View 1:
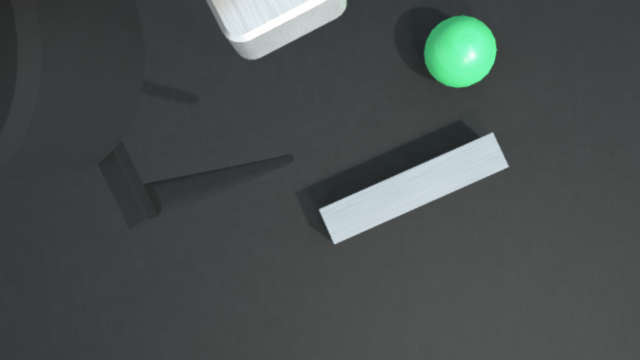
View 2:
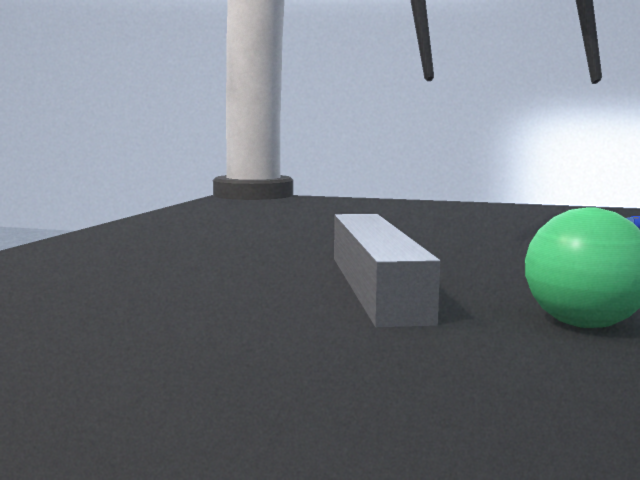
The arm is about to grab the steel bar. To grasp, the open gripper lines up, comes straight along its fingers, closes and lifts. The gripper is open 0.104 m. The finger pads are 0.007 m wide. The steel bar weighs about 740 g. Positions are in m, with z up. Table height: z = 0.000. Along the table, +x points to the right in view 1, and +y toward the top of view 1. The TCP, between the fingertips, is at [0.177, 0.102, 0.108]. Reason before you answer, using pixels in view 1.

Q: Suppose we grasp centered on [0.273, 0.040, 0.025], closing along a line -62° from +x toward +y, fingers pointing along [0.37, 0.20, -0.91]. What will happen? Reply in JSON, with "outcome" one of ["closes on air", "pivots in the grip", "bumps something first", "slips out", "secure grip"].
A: Open fingertips: [363, 125] and [435, 258]
Their height above the table: 0.025 m
Way in: clear.
The fingers overlap it by 0.004 m from their tips.
Width at the pads: 0.026 m
Once gripped, the pads press on it about 5° from head-on.
Weight: about 740 g
Center of mass: [410, 189]
The pads can hold that.
Answer: {"outcome": "secure grip"}
